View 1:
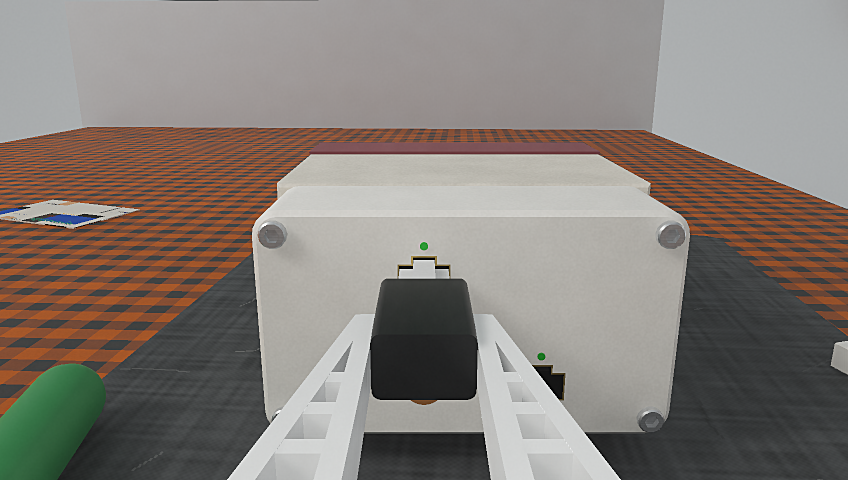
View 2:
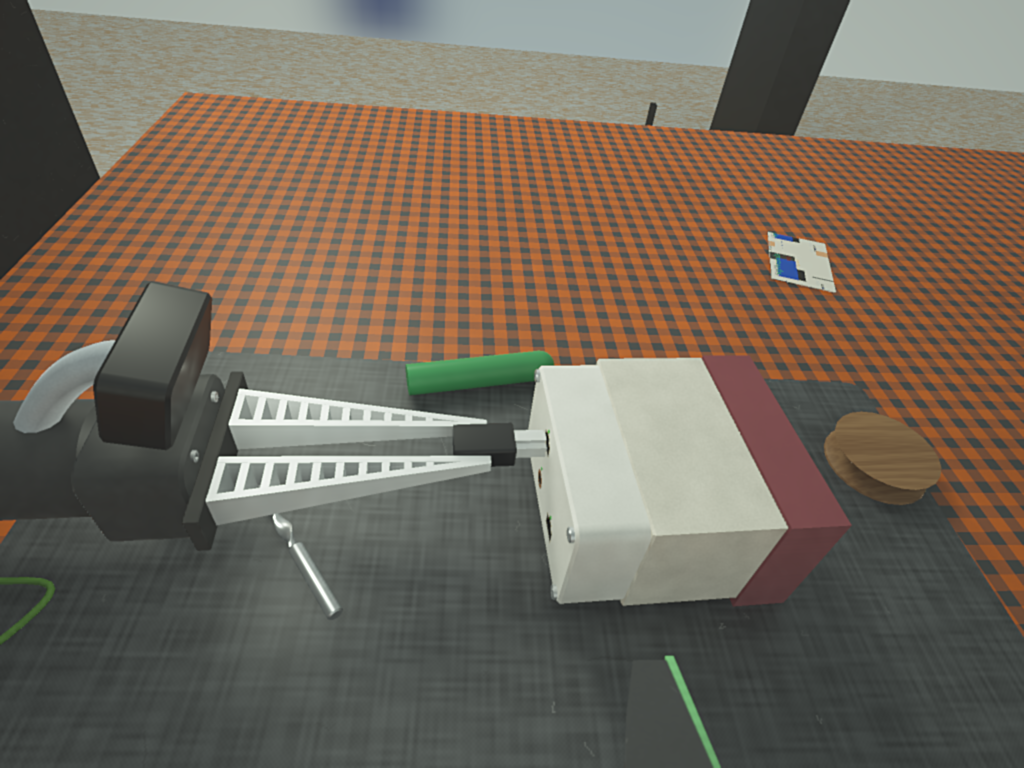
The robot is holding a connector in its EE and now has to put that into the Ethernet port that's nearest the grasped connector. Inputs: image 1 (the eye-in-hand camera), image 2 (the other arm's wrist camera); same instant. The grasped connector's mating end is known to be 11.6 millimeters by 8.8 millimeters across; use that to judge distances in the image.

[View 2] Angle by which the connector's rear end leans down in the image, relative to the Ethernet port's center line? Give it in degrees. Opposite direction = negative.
0.0
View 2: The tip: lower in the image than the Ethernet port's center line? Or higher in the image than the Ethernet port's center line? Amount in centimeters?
0.00 cm
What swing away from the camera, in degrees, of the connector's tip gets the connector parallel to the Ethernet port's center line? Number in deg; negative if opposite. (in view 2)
0.0
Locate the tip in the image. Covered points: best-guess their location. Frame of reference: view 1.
[424, 281]
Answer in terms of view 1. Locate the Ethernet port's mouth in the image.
[424, 279]
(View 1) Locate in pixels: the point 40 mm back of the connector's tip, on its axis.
[424, 356]
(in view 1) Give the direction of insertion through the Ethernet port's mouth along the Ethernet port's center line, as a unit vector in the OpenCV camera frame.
[0.00, -0.27, 0.96]
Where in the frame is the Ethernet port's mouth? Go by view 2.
[547, 443]
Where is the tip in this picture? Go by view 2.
[544, 443]
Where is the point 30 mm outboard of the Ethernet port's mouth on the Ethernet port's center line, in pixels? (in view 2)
[485, 444]
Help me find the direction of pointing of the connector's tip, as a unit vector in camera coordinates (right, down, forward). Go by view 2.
[0.99, -0.02, 0.15]
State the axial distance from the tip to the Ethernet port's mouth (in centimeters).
0.14 cm
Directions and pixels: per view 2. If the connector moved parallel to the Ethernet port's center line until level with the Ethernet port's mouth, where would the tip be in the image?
[547, 443]
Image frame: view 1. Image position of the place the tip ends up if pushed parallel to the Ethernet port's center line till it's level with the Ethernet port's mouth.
[424, 279]
